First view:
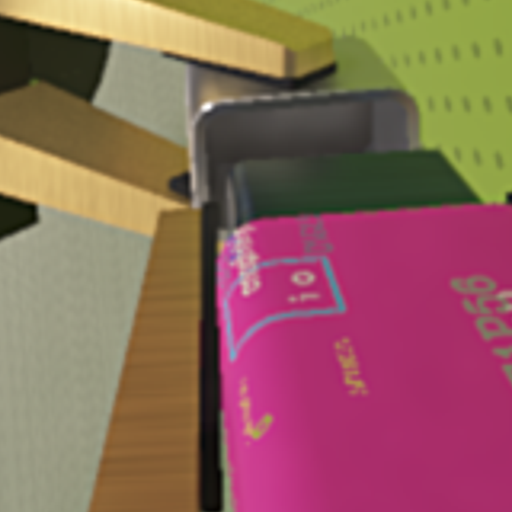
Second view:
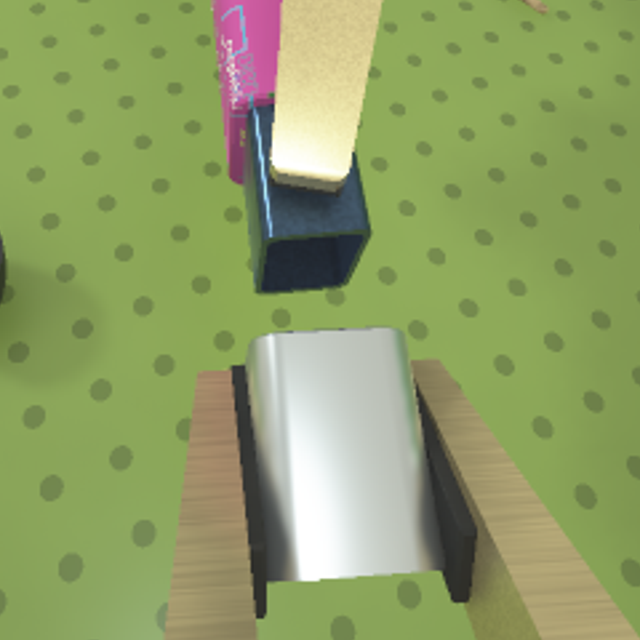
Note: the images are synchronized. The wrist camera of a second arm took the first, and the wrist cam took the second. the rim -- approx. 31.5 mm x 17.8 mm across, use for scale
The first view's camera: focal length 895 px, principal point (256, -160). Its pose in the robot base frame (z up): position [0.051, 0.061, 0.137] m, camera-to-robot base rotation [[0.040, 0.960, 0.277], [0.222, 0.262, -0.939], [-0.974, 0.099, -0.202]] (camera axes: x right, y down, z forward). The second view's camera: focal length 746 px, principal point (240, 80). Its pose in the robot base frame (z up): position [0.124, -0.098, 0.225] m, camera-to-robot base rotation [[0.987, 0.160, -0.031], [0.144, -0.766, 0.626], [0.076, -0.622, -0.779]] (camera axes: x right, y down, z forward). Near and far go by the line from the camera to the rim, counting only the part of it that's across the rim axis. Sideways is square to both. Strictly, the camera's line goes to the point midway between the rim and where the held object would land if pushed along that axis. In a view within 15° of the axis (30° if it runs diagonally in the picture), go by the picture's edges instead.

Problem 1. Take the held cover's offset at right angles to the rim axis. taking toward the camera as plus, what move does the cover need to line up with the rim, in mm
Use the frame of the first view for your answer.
-2.0 mm
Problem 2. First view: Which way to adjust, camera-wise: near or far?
Far.
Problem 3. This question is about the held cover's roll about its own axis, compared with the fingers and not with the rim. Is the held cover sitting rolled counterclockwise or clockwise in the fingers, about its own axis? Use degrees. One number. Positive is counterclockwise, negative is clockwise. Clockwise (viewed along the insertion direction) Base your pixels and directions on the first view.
0
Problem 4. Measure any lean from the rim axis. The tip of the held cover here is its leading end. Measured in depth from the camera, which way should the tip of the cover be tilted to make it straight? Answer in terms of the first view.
Toward the camera
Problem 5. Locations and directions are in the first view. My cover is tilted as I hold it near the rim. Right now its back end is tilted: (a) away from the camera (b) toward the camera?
b
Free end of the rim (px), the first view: (340, 217)
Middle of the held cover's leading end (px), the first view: (309, 164)
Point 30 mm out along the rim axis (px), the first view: (307, 140)
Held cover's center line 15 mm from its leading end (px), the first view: (294, 128)
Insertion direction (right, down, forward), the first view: [0.10, 0.03, -0.99]
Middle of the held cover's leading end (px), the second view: (315, 358)
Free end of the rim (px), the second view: (308, 265)
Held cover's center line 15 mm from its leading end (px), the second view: (326, 462)
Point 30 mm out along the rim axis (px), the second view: (337, 457)
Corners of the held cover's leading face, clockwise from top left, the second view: (250, 332), (412, 324), (365, 378), (239, 384)
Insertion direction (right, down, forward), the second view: [-0.10, -0.84, 0.53]
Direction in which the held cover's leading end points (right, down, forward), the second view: [-0.06, -0.84, 0.54]
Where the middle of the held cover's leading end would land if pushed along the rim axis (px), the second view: (301, 262)
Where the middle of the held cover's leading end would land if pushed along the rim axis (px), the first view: (327, 208)
